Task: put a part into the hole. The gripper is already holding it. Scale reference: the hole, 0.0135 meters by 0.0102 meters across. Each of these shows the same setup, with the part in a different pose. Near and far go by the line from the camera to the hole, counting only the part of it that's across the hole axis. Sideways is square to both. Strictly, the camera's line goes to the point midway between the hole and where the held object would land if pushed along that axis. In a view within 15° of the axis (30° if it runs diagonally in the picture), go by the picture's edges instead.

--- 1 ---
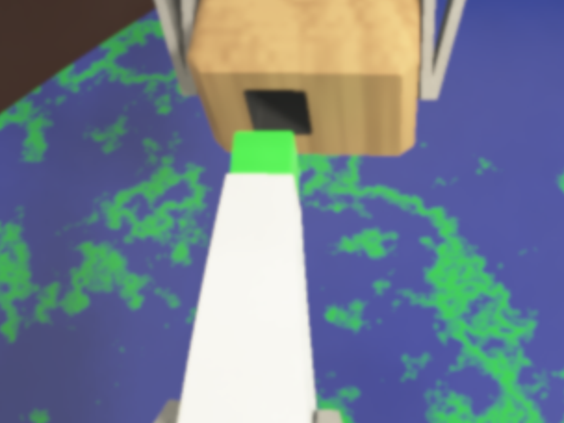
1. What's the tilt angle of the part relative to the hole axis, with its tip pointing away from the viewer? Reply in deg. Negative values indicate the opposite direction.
-3
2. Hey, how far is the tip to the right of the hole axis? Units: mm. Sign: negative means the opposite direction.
-1.0

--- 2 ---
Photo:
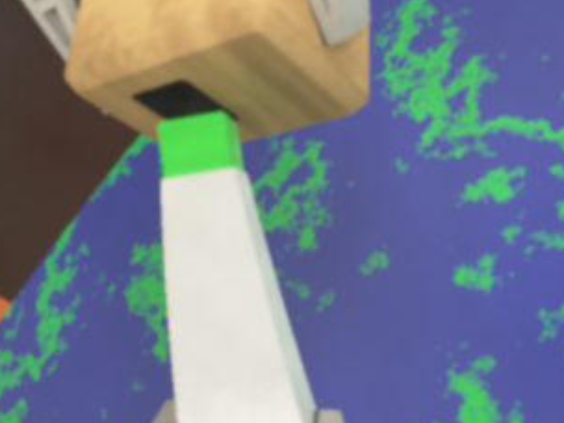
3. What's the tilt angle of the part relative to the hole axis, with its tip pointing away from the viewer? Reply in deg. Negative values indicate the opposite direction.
-17
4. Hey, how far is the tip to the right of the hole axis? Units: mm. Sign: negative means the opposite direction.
+2.0

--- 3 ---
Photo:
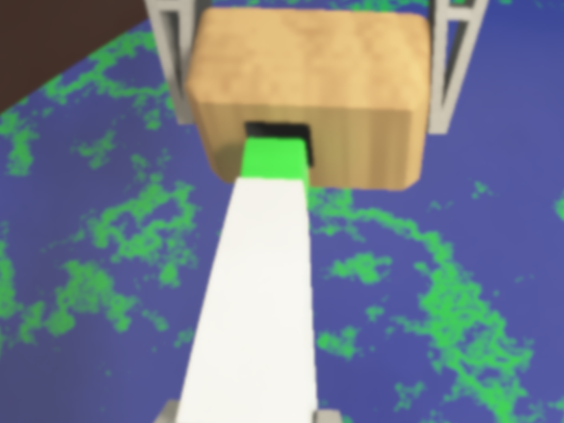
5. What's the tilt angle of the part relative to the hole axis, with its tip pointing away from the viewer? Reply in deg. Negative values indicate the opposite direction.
0
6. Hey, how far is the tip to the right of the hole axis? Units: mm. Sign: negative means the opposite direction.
0.0

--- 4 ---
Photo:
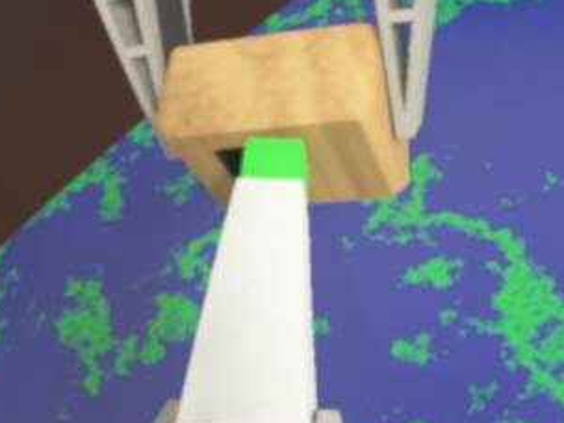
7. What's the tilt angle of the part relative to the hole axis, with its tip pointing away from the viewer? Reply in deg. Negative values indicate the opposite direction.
0
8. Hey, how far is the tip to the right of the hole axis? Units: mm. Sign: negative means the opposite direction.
+3.3

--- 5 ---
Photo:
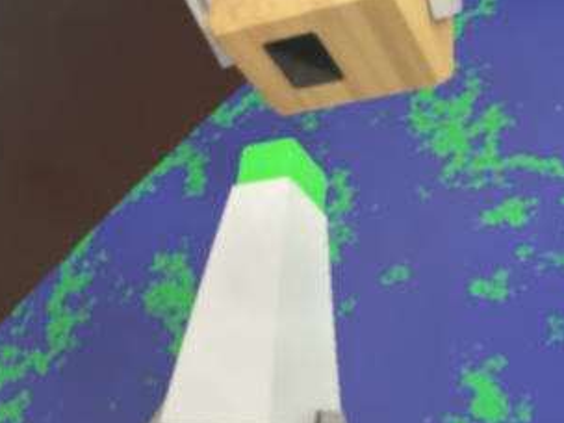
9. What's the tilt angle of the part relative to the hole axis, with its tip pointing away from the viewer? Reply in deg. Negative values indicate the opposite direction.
0
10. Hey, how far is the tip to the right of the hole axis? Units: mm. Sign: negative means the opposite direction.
-0.8

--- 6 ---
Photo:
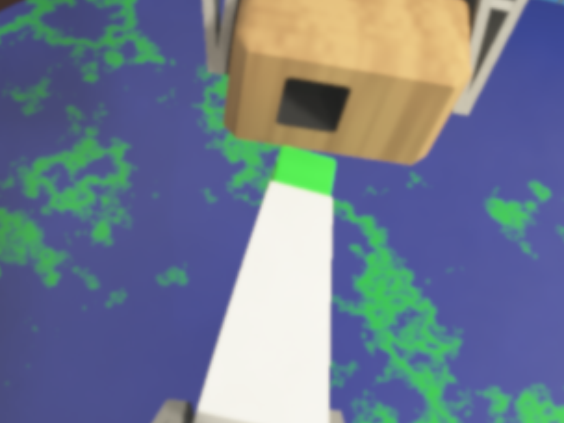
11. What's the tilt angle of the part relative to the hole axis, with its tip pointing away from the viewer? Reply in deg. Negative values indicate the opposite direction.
+4
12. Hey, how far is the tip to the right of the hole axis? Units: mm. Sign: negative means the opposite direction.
-0.7
